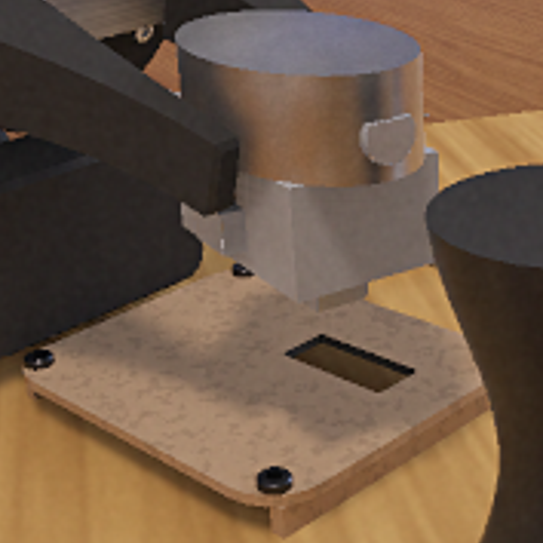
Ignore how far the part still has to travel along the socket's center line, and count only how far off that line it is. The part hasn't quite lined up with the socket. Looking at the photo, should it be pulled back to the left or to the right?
It should be pulled back to the right.
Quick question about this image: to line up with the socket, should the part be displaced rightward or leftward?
It should be displaced rightward.
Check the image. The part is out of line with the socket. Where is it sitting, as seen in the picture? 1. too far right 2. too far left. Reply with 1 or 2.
2
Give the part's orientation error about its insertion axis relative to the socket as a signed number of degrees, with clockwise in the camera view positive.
15°
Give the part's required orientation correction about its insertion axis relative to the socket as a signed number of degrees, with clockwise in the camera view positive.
-15°
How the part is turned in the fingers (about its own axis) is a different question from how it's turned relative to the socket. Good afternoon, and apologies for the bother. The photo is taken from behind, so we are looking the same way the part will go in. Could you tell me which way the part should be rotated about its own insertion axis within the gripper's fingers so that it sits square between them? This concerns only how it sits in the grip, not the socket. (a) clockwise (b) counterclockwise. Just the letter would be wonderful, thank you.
b
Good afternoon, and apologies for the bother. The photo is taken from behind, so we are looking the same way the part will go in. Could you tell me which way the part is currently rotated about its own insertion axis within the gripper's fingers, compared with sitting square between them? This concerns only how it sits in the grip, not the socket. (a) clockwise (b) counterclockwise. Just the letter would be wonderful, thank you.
a
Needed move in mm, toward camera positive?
-17.2 mm
